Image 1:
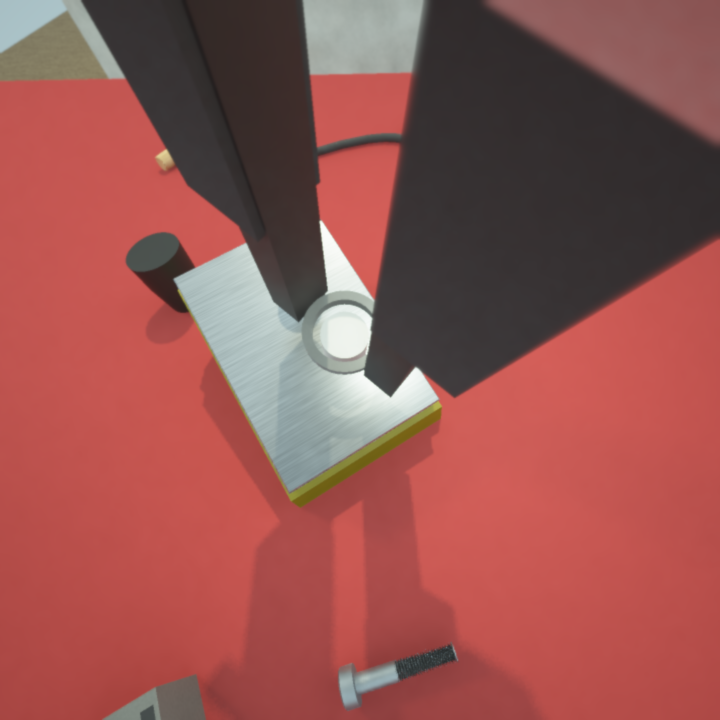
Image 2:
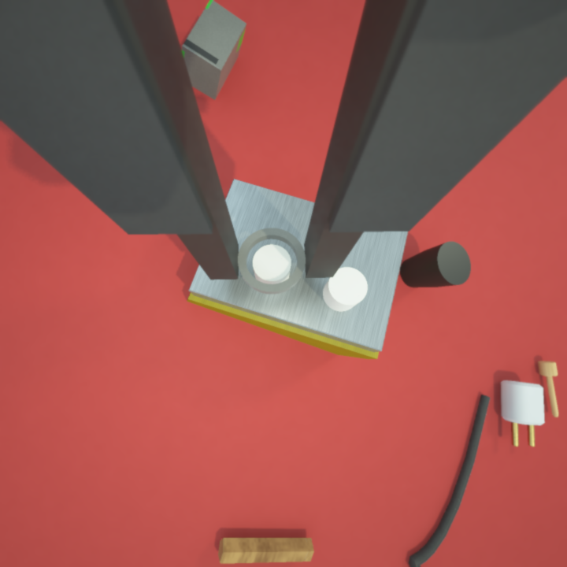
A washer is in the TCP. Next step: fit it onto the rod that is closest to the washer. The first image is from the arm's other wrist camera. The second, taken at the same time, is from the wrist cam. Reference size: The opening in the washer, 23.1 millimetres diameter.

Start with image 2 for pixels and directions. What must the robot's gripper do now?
It's lined up and straight, so push it straight on.
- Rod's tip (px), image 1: (344, 334)
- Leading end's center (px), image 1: (344, 334)
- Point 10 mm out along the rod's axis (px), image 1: (344, 324)
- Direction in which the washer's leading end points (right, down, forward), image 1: [-0.03, 0.26, 0.97]
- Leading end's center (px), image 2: (271, 262)
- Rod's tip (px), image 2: (271, 262)
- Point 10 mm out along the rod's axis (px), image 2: (271, 255)
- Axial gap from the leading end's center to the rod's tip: 0.2 mm
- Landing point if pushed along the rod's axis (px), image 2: (271, 262)
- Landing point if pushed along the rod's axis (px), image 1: (344, 334)
